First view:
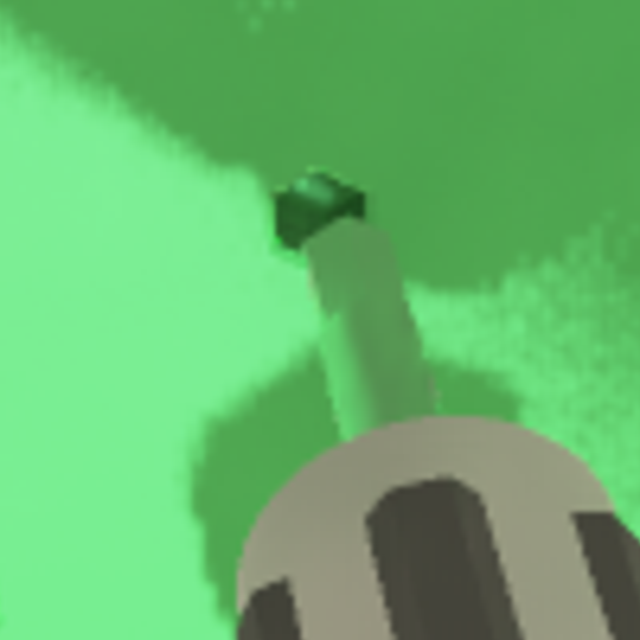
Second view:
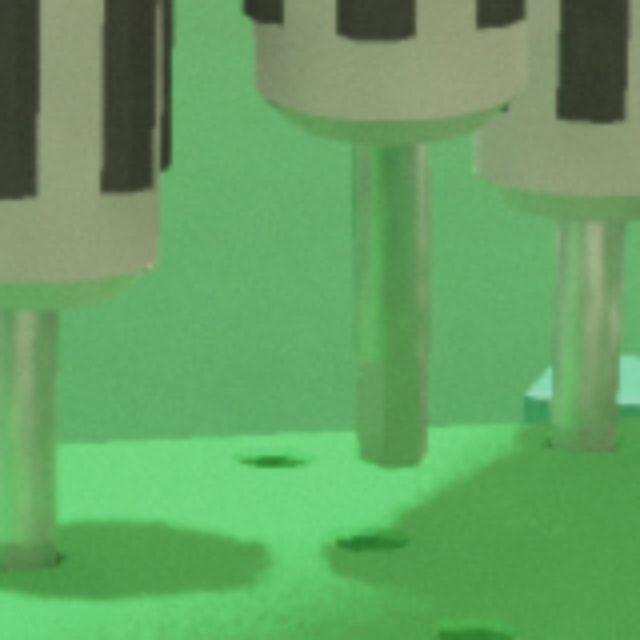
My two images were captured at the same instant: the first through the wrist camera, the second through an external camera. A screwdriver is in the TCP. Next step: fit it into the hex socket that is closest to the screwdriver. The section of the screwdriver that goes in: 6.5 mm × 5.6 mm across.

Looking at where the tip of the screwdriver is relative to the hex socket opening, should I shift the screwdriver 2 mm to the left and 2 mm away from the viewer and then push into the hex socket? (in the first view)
No. Swing the screwdriver's back end 6 degrees to the left and 4 degrees toward the viewer, pivoting on its tip. Then make that move, and slide it straight in.

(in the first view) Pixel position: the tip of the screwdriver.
[347, 254]

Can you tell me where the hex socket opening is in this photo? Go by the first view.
[320, 222]

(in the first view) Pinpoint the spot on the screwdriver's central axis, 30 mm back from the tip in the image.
[420, 533]

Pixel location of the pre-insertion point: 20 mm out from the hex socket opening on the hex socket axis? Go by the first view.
[328, 376]

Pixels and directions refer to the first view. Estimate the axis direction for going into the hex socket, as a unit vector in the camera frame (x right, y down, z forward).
[-0.10, -0.66, 0.74]

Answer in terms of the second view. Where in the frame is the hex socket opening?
[366, 538]

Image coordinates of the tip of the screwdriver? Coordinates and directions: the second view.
[393, 458]

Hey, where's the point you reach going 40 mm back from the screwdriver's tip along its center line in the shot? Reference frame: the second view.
[389, 12]

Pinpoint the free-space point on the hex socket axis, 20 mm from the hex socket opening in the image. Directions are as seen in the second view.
[372, 314]

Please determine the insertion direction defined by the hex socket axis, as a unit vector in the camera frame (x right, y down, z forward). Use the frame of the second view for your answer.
[-0.04, 0.98, 0.21]

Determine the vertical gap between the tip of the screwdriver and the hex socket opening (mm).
8 mm

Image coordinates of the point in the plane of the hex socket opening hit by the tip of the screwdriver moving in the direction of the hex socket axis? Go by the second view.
[390, 542]

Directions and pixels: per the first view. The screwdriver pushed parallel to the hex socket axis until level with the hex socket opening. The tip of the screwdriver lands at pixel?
[343, 199]
